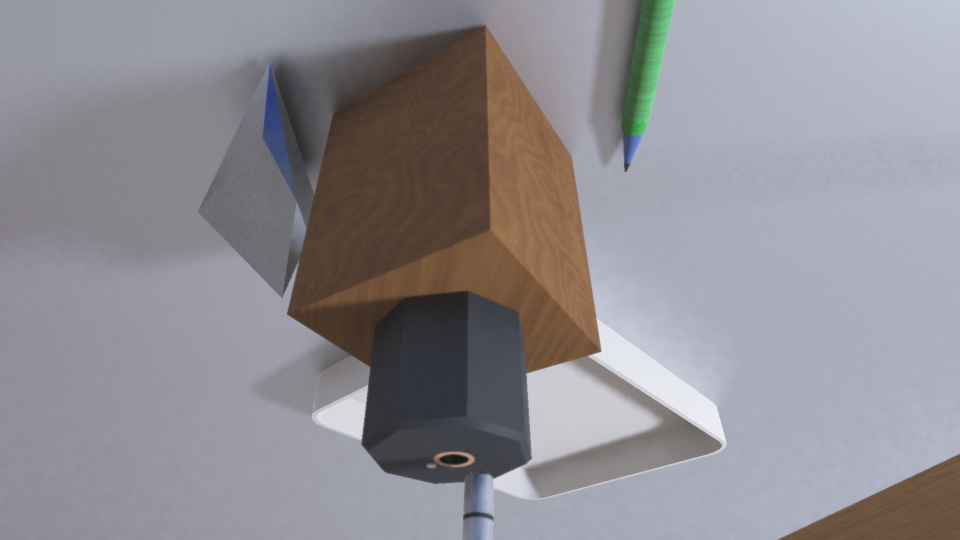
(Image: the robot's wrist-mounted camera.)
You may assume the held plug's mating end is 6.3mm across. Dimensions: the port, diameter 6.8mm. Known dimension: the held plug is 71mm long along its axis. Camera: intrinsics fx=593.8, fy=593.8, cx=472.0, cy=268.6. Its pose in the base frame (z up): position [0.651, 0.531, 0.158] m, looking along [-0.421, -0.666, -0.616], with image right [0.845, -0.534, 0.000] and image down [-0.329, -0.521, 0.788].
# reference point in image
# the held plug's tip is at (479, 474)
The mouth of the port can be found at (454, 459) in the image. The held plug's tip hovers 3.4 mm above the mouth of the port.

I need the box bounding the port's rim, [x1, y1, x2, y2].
[439, 453, 469, 464]
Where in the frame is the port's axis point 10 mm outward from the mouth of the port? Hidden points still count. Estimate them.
(453, 505)
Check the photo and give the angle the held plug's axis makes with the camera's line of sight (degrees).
69
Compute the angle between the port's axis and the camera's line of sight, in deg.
70
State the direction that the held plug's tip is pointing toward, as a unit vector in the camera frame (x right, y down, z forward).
[0.03, -0.77, 0.64]
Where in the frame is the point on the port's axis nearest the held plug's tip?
(453, 474)
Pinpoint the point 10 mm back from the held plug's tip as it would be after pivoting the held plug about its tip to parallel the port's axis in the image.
(479, 522)
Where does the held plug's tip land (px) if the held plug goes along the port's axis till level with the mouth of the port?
(479, 459)
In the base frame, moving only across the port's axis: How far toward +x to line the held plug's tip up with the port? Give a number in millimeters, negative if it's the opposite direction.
-4.8
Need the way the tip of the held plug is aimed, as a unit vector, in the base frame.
[0.01, -0.04, -1.00]
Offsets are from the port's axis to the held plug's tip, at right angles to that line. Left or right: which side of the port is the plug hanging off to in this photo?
right
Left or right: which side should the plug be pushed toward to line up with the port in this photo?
left
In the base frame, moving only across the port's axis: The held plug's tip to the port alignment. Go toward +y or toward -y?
+y
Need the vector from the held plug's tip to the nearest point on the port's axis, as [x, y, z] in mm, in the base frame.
[-4.8, 2.9, 0.0]
